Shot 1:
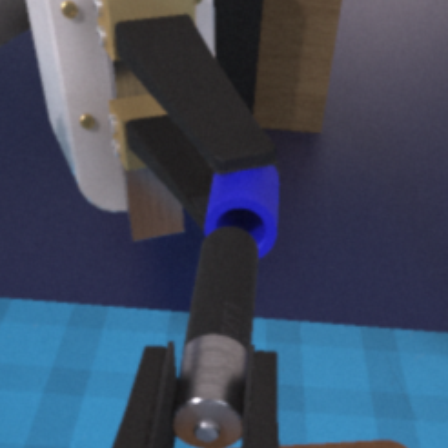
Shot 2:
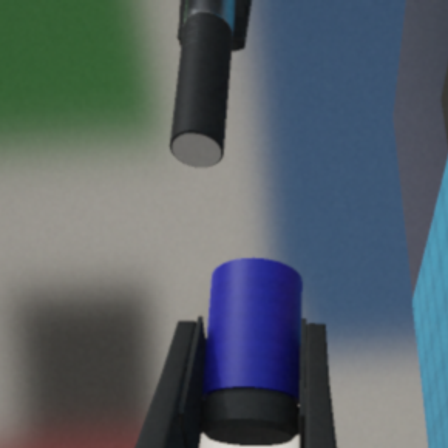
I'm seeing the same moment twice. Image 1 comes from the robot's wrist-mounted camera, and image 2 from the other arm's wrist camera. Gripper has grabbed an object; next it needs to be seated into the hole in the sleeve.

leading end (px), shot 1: (230, 250)
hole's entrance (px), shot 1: (240, 231)
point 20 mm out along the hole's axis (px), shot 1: (234, 283)
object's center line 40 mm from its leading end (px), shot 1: (209, 406)
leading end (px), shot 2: (196, 151)
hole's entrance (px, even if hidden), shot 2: (257, 281)
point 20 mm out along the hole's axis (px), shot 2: (261, 187)
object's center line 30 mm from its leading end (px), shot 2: (208, 35)
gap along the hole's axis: 2.79 cm
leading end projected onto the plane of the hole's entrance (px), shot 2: (184, 279)
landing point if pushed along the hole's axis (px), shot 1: (239, 177)

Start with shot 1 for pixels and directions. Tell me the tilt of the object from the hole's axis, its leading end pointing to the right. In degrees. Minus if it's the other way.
0.0

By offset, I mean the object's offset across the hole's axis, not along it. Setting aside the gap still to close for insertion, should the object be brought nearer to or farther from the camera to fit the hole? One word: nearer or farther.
farther

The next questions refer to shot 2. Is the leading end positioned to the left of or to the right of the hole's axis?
left
